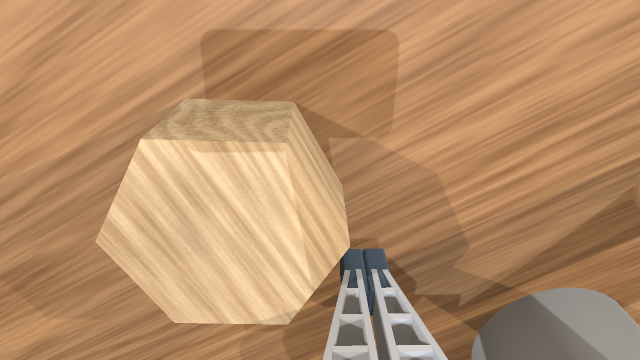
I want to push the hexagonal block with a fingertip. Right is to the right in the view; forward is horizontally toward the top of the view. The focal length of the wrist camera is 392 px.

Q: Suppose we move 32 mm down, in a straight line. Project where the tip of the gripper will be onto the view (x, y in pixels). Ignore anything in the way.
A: (355, 221)

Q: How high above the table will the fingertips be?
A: -19 mm

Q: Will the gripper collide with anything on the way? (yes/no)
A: yes

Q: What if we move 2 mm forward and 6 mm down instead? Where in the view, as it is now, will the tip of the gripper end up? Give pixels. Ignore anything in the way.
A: (360, 249)
